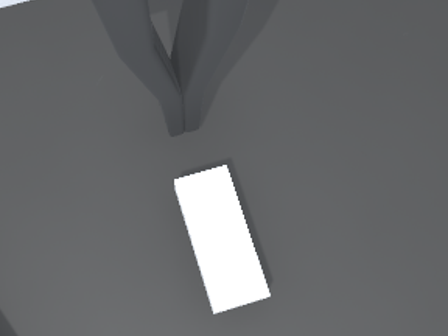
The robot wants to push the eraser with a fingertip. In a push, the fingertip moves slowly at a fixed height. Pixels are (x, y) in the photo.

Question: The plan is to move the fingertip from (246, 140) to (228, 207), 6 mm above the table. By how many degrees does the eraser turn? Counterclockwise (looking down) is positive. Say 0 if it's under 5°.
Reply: 16
